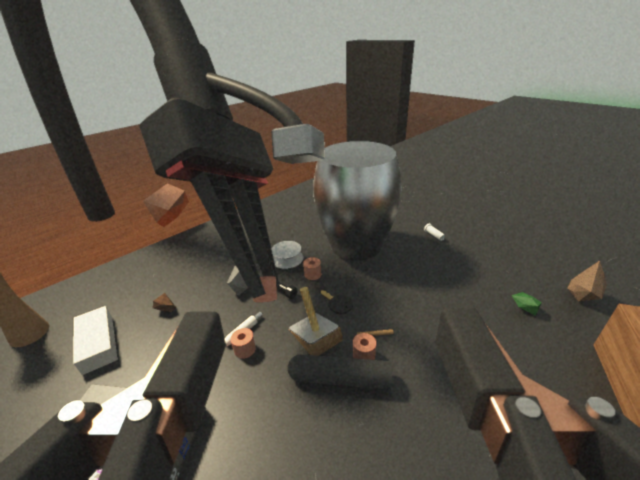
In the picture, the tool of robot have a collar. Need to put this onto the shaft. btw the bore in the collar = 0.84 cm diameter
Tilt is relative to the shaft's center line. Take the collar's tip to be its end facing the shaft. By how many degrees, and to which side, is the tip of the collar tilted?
14° to the left
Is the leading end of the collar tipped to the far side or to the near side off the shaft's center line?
near side
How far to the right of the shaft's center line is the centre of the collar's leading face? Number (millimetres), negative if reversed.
-37
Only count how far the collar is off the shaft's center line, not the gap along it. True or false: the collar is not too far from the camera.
True
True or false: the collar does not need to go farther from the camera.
False
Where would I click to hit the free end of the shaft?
(303, 288)
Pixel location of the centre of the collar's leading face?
(265, 299)
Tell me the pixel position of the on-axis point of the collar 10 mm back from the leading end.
(264, 288)
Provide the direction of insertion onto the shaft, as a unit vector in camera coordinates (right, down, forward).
[0.25, 0.93, 0.28]
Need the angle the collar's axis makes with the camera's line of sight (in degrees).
79
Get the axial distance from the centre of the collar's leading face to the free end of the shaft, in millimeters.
9
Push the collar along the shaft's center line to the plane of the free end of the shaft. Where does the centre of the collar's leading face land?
(267, 308)
